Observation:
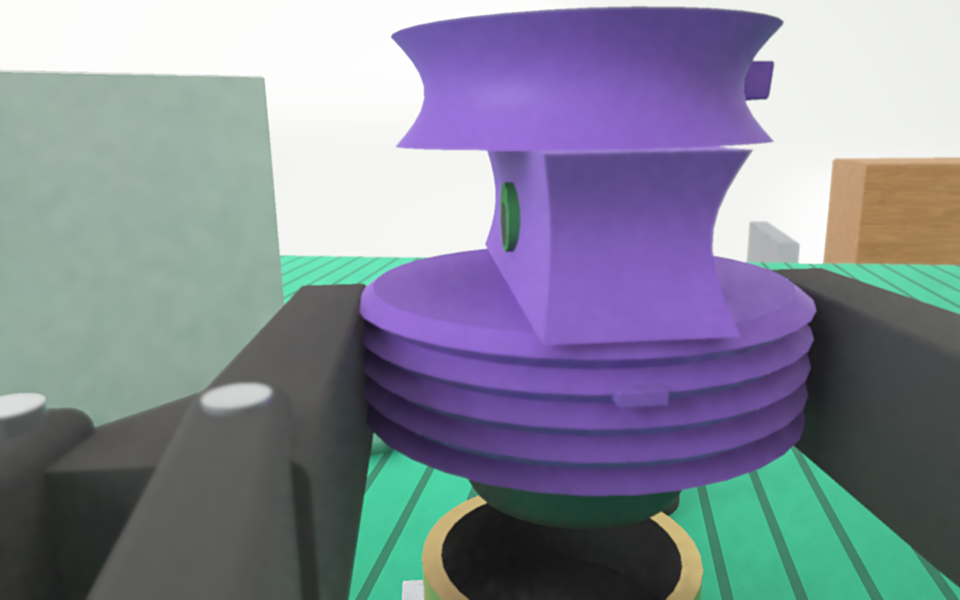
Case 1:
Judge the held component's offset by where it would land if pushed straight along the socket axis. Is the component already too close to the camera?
No
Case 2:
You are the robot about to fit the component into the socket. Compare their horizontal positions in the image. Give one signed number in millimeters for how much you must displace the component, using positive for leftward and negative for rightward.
+1.8 mm
